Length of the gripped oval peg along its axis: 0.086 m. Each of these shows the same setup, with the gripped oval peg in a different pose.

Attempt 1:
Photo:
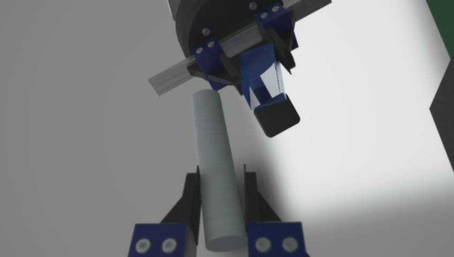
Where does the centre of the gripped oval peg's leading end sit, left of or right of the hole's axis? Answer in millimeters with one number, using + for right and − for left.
-31.1

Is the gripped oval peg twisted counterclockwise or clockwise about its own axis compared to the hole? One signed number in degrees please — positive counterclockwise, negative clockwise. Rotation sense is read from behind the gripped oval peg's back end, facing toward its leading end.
-19

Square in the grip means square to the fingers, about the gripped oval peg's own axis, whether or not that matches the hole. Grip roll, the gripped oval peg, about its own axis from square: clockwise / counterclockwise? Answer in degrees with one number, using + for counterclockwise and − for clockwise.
0

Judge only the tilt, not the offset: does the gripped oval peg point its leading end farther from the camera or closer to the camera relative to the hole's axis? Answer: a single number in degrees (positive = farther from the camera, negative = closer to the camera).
+4

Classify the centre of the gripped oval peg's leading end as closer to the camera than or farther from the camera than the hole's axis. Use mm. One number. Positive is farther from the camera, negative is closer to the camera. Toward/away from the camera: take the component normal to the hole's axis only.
-1.3
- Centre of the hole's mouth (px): x=264, y=95
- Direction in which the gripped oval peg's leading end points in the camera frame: [-0.13, -0.65, 0.75]

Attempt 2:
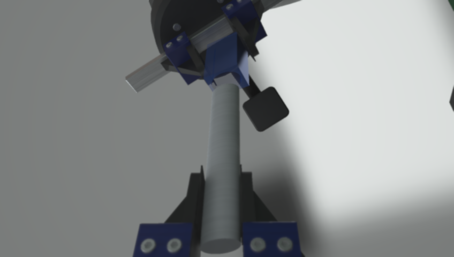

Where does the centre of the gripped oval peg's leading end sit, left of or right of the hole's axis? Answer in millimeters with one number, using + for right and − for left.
-0.2

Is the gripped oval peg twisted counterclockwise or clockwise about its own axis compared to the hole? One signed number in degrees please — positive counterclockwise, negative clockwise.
0

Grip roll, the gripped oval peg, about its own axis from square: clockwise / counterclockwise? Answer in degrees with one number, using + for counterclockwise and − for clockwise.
+24

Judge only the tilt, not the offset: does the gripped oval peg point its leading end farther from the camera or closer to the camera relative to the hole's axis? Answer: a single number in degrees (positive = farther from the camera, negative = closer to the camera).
0

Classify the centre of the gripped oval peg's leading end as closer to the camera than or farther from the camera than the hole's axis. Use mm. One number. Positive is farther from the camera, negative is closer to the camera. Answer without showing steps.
-1.0
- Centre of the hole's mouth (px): x=226, y=81
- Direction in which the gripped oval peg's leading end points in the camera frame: [0.02, -0.70, 0.72]
